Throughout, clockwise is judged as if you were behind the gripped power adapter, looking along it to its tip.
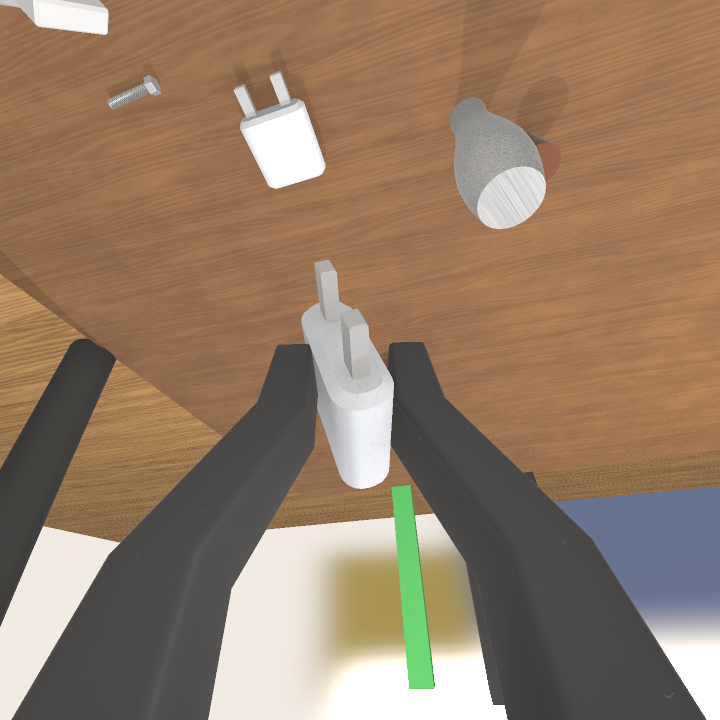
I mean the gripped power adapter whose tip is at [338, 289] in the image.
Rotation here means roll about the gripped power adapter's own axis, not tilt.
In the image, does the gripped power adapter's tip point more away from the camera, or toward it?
Toward

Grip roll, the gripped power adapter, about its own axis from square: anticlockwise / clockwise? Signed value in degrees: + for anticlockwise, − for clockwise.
-18
